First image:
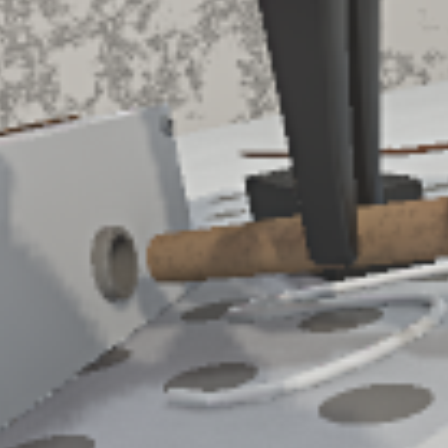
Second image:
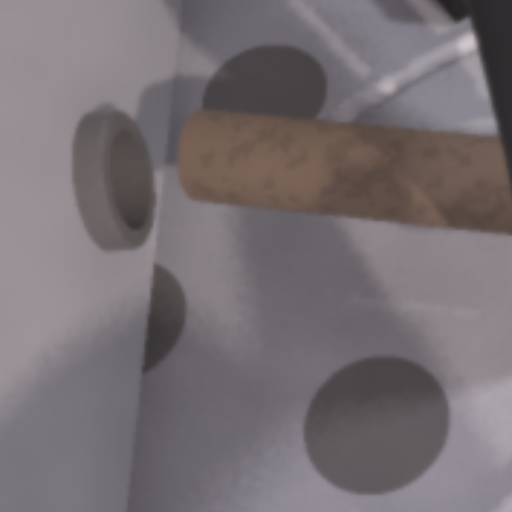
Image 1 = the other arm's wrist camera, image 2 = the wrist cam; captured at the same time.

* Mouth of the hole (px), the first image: (123, 262)
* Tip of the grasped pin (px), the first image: (162, 259)
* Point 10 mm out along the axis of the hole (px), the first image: (166, 257)
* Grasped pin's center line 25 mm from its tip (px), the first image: (262, 247)
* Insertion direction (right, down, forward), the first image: [-0.91, 0.14, 0.39]
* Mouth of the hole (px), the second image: (130, 179)
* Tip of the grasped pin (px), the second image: (200, 155)
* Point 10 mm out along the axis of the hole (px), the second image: (216, 171)
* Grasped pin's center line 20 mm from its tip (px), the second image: (363, 171)
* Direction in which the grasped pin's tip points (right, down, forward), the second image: [-0.98, -0.11, 0.18]
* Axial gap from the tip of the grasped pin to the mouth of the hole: 8 mm
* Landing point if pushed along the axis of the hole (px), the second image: (136, 161)
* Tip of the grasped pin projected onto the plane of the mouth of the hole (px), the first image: (129, 263)

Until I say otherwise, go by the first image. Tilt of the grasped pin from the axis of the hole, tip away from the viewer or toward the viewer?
Away

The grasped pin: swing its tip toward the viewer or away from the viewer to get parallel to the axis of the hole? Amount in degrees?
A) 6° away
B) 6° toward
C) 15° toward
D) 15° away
C

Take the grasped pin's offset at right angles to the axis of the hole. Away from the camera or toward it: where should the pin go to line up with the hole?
Toward it

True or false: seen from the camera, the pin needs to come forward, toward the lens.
True
